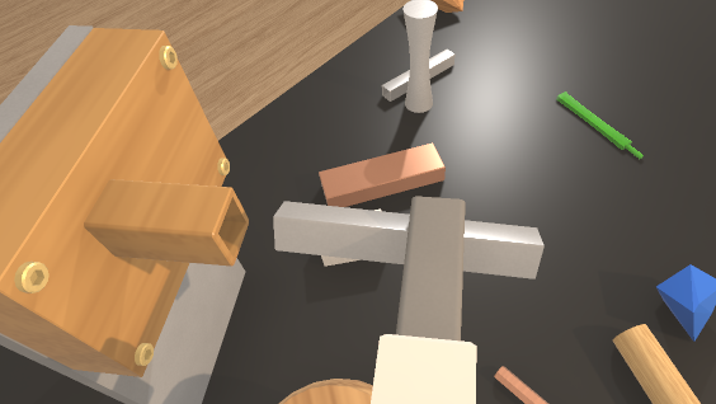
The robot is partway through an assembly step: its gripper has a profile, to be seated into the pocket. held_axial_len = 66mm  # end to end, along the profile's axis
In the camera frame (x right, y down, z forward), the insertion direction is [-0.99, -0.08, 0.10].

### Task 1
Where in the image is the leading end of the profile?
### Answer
(280, 225)

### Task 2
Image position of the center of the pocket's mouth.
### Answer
(233, 227)

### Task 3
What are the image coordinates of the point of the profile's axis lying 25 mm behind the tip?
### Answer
(375, 235)

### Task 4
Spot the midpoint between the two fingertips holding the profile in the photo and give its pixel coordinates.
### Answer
(436, 223)

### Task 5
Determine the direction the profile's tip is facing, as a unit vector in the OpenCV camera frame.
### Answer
[-0.99, -0.11, 0.05]

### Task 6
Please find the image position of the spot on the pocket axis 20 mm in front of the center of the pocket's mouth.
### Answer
(307, 233)

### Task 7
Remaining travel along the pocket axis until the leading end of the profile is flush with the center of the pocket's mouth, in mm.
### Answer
12.3 mm

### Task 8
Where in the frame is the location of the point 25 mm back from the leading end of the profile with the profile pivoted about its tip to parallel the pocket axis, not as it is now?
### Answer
(374, 232)

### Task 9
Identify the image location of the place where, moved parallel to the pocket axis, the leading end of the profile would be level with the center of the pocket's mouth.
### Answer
(235, 222)

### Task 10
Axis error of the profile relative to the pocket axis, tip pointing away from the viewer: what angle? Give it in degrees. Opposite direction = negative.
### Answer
-3

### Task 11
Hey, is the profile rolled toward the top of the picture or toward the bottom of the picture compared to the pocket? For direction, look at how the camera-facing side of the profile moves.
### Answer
up

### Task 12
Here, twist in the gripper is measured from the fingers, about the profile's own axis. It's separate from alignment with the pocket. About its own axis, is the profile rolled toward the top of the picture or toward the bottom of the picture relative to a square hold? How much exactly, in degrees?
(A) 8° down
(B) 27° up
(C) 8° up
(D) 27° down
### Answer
B

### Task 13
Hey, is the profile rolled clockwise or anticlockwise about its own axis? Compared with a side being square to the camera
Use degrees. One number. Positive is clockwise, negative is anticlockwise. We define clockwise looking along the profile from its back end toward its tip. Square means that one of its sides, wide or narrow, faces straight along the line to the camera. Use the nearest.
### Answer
-29

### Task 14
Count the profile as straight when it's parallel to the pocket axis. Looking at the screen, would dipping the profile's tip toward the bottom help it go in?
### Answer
Yes

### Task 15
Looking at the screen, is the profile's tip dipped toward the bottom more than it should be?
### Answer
No

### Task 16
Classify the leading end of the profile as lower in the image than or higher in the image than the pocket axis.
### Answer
higher

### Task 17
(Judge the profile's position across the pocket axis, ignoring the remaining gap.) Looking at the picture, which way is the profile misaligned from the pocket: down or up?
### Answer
Up
